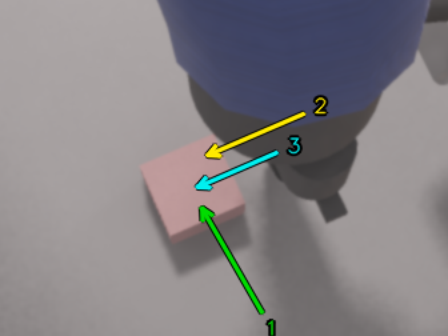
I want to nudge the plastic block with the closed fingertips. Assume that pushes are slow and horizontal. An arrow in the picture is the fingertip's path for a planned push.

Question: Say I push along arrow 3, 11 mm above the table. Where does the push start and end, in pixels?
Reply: From [276, 152] to [198, 186]

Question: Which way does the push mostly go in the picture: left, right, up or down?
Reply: left

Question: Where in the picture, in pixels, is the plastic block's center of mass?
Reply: [192, 189]

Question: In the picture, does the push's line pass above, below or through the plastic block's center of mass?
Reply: Through it

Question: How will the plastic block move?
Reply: It slides along with almost no turn.
